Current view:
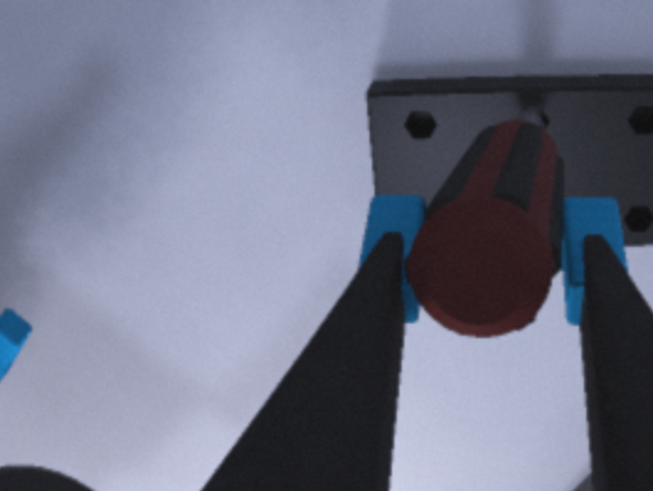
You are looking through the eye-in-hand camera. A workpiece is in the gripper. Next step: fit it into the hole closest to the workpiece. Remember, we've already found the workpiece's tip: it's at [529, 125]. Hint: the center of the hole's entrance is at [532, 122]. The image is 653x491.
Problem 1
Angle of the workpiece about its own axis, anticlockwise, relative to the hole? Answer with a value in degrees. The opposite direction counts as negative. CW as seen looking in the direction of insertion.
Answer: -2.2

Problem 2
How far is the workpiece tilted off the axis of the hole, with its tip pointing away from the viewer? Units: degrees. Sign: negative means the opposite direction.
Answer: 10.9

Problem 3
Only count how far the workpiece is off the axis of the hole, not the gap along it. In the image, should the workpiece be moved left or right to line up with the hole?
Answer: Right

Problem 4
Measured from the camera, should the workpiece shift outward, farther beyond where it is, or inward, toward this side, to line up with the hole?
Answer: Outward

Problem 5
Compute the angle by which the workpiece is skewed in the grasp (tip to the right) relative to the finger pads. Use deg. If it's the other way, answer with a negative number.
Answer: 5.2

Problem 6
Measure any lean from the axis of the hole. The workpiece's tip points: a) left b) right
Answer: b

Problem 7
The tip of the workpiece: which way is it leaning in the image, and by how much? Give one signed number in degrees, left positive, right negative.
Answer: -3.7°
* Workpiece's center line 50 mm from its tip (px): [517, 160]
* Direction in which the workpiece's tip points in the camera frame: [0.07, -0.27, 0.96]
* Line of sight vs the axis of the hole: 18.8°
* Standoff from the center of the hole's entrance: 9.7 mm
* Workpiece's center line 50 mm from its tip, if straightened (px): [537, 201]
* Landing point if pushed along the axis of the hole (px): [527, 114]
